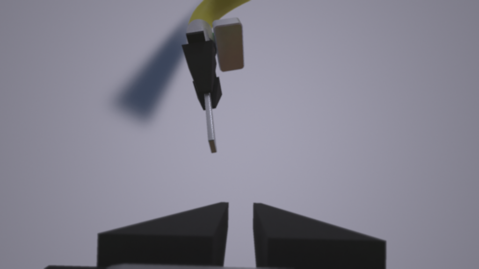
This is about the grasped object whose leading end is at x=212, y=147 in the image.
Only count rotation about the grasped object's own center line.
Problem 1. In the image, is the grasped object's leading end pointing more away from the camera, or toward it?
Toward
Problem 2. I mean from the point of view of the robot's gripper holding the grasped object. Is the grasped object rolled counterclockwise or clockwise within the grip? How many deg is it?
2 degrees counterclockwise
